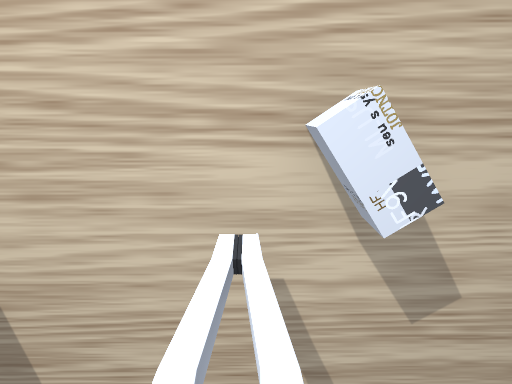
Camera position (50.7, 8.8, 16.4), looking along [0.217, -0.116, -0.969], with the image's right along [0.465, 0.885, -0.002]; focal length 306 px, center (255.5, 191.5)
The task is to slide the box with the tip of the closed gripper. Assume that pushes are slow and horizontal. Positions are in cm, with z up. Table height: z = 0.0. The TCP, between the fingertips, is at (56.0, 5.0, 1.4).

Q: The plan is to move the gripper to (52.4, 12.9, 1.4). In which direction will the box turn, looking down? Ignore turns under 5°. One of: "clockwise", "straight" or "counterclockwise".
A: clockwise
